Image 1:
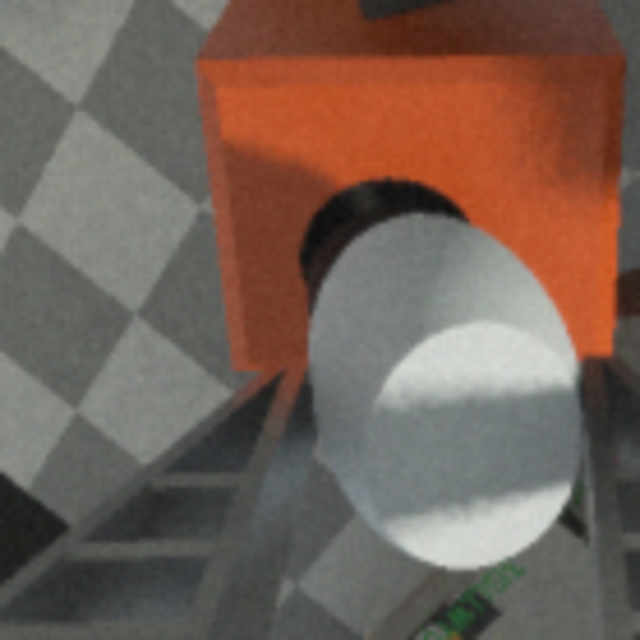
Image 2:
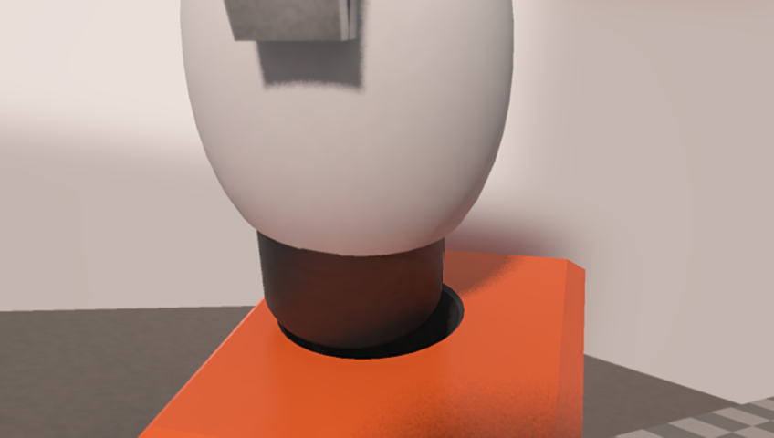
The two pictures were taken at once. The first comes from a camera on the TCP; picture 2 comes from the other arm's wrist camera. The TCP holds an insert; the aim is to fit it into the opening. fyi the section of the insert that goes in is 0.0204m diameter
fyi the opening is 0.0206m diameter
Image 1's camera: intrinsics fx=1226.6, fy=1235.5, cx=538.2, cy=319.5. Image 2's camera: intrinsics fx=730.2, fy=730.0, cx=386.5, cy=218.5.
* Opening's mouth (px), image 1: (391, 262)
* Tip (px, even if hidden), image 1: (391, 286)
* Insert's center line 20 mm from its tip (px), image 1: (426, 353)
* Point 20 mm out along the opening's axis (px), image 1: (386, 344)
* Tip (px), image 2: (353, 289)
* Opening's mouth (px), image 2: (370, 309)
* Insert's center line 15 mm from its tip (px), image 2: (350, 178)
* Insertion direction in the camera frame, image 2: [0.03, 0.93, 0.36]
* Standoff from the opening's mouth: 2 mm
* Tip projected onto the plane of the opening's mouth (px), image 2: (354, 307)
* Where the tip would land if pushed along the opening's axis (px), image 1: (392, 277)
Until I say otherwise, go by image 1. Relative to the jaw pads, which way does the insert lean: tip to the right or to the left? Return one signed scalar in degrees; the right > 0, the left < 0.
-16.6
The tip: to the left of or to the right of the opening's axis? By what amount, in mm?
0 mm
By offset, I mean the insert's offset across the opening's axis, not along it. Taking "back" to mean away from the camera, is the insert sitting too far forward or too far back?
too far back
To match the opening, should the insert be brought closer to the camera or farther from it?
Closer
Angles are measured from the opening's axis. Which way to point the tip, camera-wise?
Toward the camera.
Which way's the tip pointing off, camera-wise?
Away from the camera.
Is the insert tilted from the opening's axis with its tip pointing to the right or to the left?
Left
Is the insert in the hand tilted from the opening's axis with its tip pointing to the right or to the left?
Left
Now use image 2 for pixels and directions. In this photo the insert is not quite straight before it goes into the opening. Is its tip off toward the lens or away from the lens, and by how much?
Away from the lens, 13.1°
